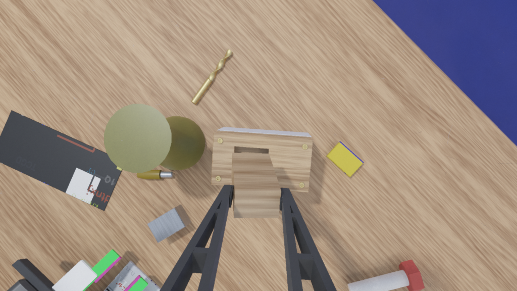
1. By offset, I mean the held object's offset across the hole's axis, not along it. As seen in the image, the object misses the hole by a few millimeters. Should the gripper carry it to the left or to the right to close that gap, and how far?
To the left, 2.1 mm

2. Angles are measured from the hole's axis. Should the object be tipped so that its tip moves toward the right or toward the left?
Its tip should move toward the right.

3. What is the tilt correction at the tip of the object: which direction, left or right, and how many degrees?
Right, 9°

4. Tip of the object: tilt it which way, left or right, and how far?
9° to the right

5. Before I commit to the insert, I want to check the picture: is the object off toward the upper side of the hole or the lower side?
It's off toward the upper side in the picture.

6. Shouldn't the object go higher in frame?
No

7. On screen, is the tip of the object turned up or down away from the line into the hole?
up

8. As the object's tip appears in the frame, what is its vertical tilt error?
Tip tilted up

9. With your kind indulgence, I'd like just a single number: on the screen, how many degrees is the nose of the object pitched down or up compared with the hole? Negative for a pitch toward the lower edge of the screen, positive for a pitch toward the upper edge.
+15°
